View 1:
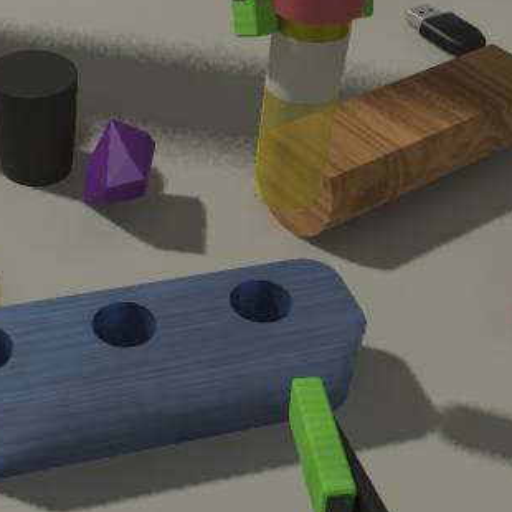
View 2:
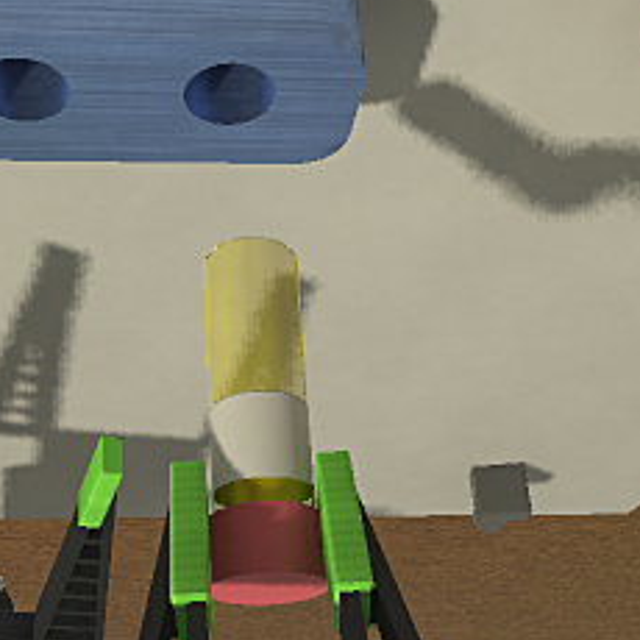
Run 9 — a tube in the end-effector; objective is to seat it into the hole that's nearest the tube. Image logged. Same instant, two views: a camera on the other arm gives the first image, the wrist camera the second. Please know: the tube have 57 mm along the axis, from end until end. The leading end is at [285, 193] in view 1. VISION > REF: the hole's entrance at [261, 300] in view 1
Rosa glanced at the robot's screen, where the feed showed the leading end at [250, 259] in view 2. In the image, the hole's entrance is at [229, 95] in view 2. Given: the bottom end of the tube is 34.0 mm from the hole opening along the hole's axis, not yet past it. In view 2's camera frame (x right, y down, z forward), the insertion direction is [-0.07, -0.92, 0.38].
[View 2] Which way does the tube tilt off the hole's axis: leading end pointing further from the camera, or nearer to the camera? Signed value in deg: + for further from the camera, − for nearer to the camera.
0
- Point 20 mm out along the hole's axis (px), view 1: [271, 240]
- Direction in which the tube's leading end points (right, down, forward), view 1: [-0.01, 0.67, 0.74]
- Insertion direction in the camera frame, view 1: [-0.03, 0.68, 0.73]
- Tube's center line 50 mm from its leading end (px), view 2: [265, 542]
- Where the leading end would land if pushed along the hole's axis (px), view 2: [238, 96]
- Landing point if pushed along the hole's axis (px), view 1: [267, 300]

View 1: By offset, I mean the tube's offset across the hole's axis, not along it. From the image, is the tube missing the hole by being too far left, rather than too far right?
No

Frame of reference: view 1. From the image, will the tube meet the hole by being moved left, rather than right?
Yes
